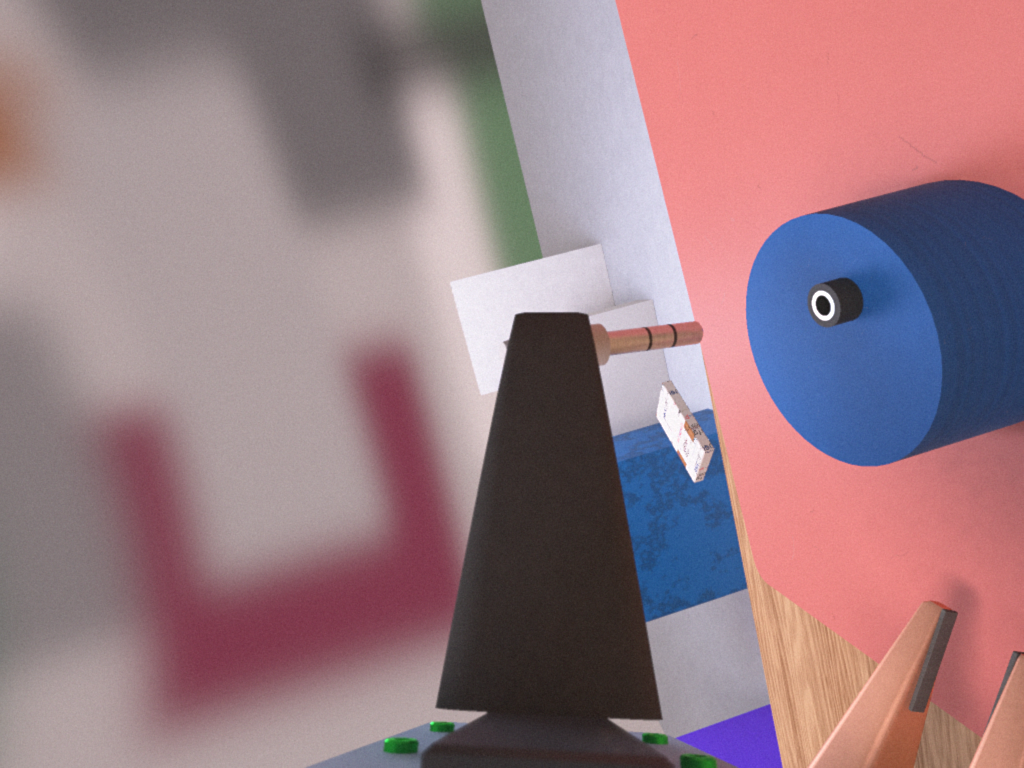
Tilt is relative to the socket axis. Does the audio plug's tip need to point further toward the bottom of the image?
No

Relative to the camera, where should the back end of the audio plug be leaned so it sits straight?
Away from the camera

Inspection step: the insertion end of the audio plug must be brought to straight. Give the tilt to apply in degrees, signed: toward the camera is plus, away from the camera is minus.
12°

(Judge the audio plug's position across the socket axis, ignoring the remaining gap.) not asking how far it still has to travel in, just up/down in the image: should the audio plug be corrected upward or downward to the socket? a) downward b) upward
a

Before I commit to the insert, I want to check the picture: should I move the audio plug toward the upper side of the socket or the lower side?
Move it toward the lower side in the picture.

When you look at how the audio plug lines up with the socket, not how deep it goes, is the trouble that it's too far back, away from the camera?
No

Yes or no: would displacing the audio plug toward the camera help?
No
